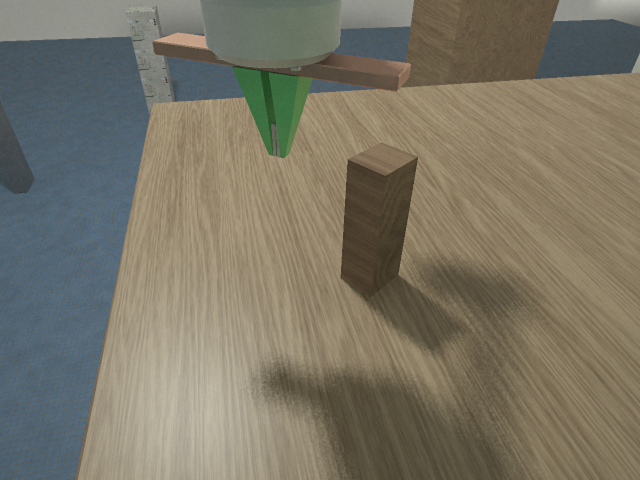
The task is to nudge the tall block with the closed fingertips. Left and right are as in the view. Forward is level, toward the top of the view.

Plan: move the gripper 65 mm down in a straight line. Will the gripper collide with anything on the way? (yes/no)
no
